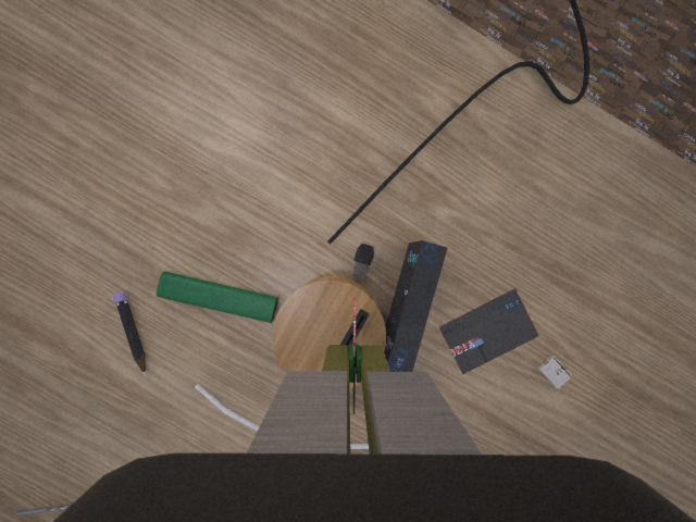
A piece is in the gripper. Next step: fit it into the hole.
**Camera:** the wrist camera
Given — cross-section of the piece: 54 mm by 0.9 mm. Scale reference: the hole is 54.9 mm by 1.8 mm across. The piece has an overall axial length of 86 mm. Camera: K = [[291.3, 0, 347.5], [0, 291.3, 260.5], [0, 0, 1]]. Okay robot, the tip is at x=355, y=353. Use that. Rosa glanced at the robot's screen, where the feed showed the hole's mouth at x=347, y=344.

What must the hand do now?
Tilt the piece's tail end 20° away from the camera, pivoting on its tip. Roll it 29° clockwise, as seen from its tail end. Move the piece 6.2 mm left and 1.4 mm towards the camera. Then guide it straight in.
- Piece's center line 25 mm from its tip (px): x=355, y=353
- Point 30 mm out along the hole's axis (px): x=346, y=357
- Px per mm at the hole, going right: 1.2
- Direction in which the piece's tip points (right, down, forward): [0.03, 0.31, 0.95]
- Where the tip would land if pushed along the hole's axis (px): x=354, y=346
